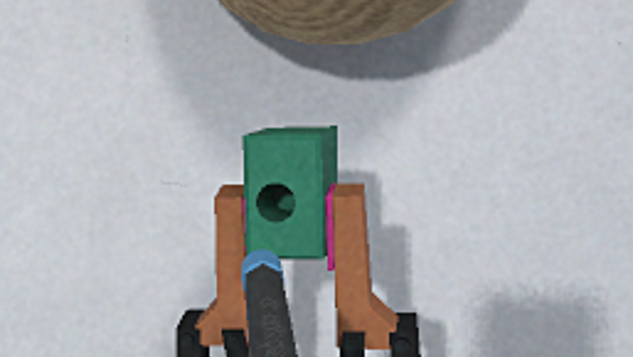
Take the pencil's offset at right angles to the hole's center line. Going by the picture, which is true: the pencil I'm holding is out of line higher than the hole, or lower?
lower
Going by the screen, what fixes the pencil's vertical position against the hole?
Bring it higher
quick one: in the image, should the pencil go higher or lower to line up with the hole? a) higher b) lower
a
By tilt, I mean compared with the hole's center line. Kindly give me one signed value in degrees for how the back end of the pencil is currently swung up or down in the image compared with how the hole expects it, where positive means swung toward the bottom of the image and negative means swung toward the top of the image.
+5°
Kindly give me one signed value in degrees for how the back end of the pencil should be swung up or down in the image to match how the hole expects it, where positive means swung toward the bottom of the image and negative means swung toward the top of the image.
-5°
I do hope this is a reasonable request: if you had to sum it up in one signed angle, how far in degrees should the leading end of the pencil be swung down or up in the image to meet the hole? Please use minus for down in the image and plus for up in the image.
-5°
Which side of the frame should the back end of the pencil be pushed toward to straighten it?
Left
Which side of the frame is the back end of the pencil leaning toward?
Right
